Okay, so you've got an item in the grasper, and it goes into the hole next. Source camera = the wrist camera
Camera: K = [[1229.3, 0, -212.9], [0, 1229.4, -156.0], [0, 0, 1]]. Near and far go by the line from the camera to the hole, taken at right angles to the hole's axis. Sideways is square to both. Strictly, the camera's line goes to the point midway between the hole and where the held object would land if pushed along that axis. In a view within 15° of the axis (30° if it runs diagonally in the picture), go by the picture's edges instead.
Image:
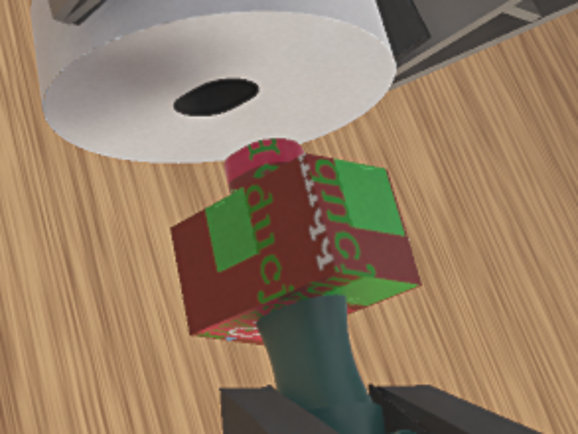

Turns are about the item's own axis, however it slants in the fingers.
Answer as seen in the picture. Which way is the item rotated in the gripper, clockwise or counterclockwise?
Clockwise
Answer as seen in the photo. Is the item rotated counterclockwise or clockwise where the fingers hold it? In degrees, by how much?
26° clockwise
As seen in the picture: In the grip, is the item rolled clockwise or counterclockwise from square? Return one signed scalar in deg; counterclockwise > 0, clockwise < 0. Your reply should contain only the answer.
-26
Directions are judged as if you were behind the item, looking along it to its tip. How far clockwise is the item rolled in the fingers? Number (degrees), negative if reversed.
26
